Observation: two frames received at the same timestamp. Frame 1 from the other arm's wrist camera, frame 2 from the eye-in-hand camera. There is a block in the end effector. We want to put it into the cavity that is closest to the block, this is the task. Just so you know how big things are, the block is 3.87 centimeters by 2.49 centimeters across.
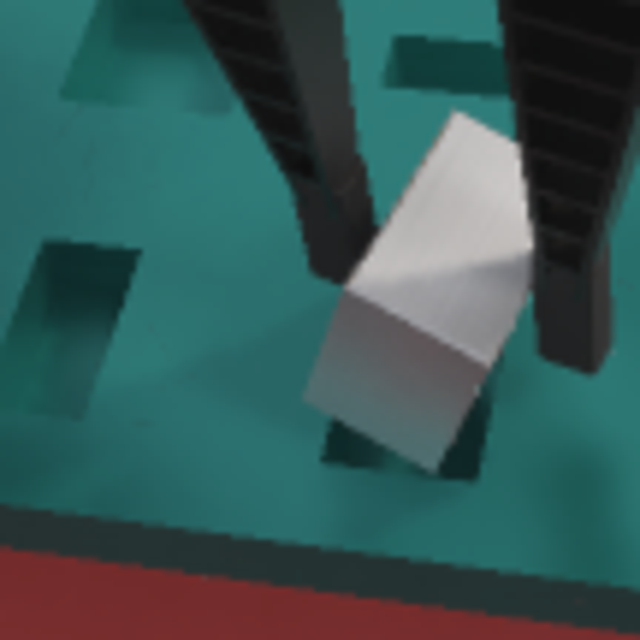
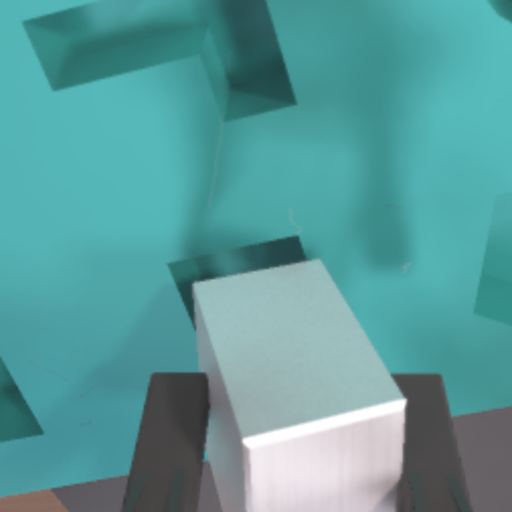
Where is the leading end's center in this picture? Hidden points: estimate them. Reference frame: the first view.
(418, 349)

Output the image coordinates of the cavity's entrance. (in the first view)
(421, 368)

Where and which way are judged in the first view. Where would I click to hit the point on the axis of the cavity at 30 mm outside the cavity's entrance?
(404, 270)

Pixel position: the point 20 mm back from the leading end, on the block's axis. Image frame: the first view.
(444, 292)

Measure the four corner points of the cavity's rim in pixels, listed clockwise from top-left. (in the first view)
(370, 263), (517, 279), (477, 483), (319, 463)

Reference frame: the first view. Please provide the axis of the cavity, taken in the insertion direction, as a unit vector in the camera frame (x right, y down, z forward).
[0.07, 0.65, 0.76]

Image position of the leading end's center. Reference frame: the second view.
(259, 350)

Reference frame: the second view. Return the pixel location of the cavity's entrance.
(260, 326)

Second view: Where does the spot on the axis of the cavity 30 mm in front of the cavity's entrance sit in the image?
(253, 450)

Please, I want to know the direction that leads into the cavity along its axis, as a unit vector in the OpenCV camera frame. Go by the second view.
[0.02, -0.43, 0.90]

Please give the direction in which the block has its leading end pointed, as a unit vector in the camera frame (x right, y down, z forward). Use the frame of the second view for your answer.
[-0.28, -0.35, 0.89]

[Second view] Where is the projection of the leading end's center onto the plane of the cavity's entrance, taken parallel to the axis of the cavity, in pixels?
(260, 327)

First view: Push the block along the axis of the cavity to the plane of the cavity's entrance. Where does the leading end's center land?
(421, 369)

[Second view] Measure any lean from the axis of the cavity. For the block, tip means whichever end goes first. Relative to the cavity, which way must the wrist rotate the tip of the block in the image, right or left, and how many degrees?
Right, 17.4 degrees

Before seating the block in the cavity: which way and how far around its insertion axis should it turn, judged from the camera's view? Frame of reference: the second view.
counterclockwise 14.9°

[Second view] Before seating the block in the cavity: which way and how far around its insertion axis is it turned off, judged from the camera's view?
clockwise 14.9°

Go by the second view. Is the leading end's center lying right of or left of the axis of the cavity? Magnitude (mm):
0.0 mm

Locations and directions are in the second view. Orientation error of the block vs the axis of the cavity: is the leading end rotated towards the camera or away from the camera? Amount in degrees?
5.2° away

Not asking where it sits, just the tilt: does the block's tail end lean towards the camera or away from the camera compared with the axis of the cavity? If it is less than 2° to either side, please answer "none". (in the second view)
Towards
